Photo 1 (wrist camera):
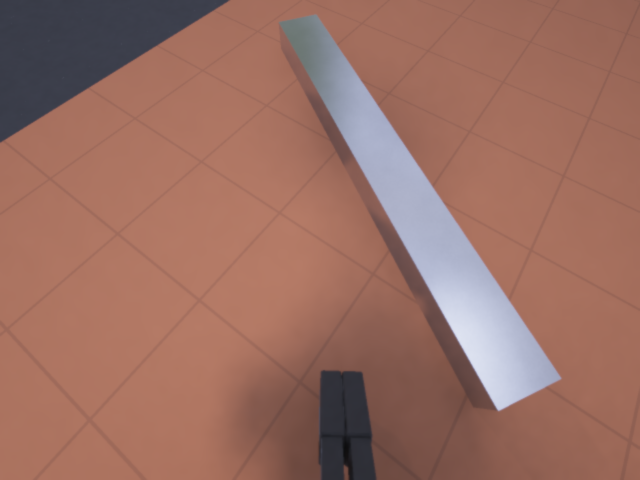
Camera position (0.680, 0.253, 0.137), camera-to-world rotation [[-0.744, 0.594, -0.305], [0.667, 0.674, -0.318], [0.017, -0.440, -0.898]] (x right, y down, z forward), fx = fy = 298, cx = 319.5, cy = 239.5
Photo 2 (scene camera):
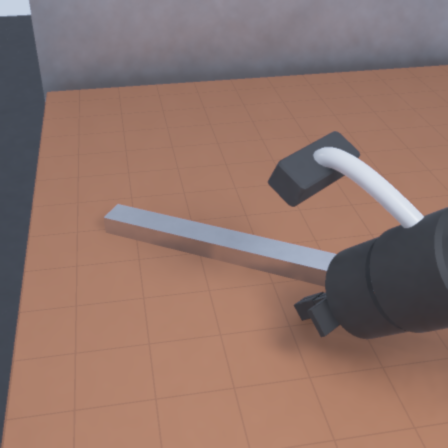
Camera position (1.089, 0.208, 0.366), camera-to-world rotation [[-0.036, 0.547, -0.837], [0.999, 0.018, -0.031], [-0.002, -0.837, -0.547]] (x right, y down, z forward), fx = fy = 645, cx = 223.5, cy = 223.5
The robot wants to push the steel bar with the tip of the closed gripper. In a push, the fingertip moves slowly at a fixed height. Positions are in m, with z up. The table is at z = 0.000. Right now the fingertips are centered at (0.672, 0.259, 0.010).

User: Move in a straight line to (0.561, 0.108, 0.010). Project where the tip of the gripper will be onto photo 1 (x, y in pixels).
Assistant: (303, 70)

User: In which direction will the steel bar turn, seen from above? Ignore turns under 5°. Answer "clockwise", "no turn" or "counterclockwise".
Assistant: no turn
